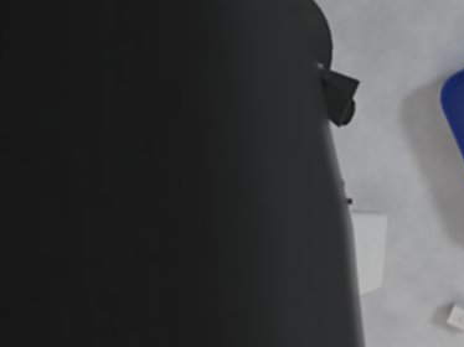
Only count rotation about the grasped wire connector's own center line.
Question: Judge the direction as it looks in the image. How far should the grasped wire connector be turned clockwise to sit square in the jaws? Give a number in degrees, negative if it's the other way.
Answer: -5
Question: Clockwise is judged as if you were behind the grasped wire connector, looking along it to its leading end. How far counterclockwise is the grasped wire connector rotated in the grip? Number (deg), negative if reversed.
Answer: -5
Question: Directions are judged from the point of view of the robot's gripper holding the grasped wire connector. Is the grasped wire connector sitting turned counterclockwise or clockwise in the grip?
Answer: Clockwise
